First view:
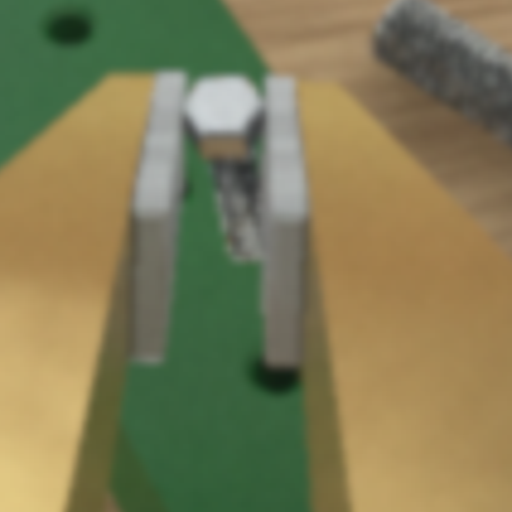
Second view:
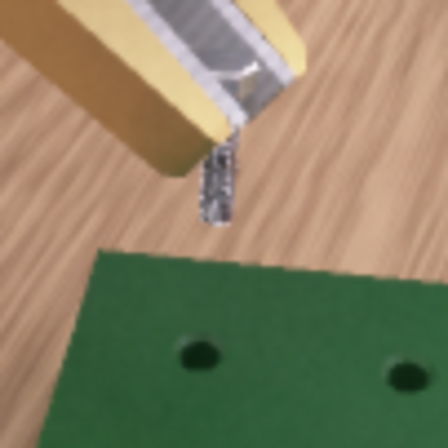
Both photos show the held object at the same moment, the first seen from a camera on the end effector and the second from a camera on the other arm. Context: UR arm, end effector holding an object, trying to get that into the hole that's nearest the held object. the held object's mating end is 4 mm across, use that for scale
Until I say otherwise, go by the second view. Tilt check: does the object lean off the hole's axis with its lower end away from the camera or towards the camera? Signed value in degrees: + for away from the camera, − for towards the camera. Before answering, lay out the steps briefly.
Lower end at [216, 217]
10 mm back along its center line: [220, 141]
If it were straight, that would be at [215, 148]
The difference has a component of 8.0 px away from the camera
At about 5.67 px/mm, that's 8.0 / 5.67 = 1.4 mm
Its rear end leans asin(1.4 / 10) = 8° that way, so its lower end points towards the camera
Final answer: -8
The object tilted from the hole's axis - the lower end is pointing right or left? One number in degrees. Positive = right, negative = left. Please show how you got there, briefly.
Lower end at [216, 217]
10 mm back along its center line: [220, 141]
If it were straight, that would be at [215, 148]
The difference has a component of 5.5 px right
At about 9.1 px/mm, that's 5.5 / 9.1 = 0.6 mm
Its rear end leans asin(0.6 / 10) = 3° that way, so its lower end points left
Final answer: -3
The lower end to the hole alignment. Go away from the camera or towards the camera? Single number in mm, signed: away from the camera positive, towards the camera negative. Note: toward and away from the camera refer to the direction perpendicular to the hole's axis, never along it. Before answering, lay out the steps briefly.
The second view: lower end at [216, 217], hole at [199, 351]
The first view: lower end at [250, 245], hole at [278, 367]
Let g be the gap along the axis, d the offset away from the second view's camera, and s the offset to the right in the second view
s ≈ 2.1 mm
In the second view it looks 15.1 mm out along the axis: 0.69 g + 0.72 d - 0.01 s = 15.1
In the first view it looks 10.6 mm out along the axis: 0.55 g - 0.54 d + 0.63 s = 10.6
Solving: g = 19.3 mm, d = 2.5 mm
Final answer: -2.5
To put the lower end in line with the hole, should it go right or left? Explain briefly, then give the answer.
Lower end at [216, 217], hole at [199, 351]
Gap along the axis ≈ 19.2 mm
Pushed straight in, it lands at [217, 335]
Its miss has a component of 17.6 px right
Scale that way ≈ 8.26 px/mm
Offset = 17.6 / 8.26 = 2.1 mm
Final answer: Left
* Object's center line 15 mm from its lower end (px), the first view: [229, 141]
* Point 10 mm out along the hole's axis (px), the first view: [283, 307]
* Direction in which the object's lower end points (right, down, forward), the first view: [0.06, 0.63, 0.77]
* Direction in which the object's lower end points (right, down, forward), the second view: [-0.07, 0.85, 0.52]
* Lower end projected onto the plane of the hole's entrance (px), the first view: [243, 365]
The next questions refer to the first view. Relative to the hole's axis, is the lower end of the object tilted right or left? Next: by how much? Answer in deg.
Right, 8 degrees
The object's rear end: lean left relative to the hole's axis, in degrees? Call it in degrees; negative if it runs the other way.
+8
